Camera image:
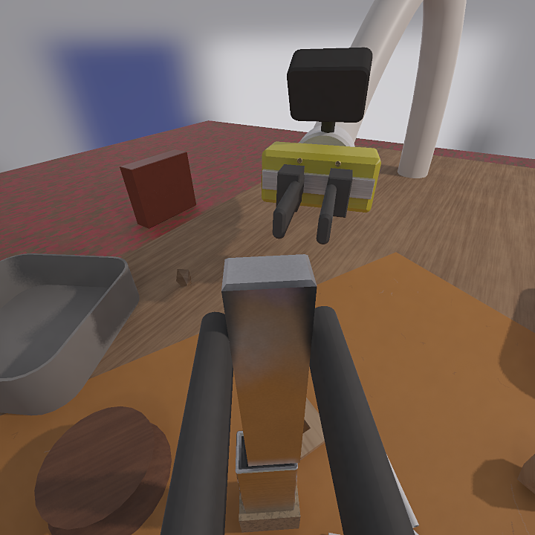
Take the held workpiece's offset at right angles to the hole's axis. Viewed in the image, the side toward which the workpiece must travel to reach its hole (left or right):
Left
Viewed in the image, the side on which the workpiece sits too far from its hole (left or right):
Right
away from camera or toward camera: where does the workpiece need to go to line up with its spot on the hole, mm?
away from camera, 1 mm
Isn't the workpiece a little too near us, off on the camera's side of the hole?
Yes
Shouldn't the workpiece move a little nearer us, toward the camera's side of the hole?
No
